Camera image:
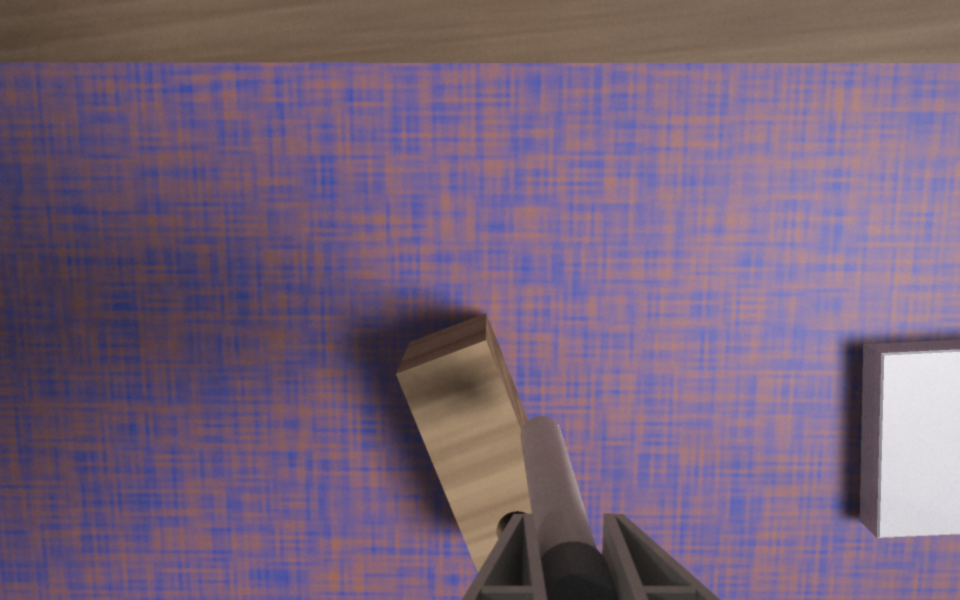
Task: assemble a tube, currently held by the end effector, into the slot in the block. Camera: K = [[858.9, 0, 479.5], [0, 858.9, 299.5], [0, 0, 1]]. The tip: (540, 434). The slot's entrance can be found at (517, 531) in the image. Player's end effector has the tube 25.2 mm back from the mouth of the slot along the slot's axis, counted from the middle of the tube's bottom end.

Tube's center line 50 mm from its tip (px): (562, 529)
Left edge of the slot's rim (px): (496, 533)
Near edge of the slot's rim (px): (515, 511)
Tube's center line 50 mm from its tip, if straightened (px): (558, 531)
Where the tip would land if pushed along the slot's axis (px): (534, 402)
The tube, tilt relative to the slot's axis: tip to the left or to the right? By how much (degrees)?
Left, 1°
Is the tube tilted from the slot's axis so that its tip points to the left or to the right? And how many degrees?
Left, 1°
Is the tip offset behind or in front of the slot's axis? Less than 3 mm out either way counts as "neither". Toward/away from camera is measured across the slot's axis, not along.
In front
